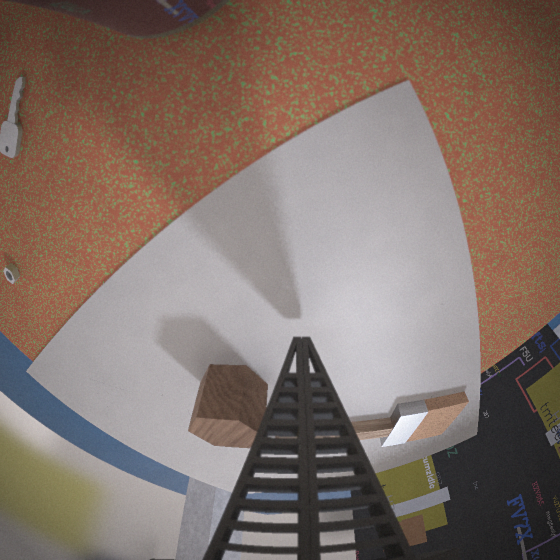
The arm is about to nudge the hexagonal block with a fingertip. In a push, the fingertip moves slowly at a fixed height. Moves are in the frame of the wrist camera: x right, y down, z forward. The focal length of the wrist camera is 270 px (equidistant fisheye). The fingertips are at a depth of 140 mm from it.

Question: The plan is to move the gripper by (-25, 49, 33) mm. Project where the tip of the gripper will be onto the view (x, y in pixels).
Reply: (259, 398)

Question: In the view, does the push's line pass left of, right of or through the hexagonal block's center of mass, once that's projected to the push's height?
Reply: Right of it

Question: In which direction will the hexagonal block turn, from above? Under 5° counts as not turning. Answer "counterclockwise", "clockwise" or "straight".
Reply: clockwise
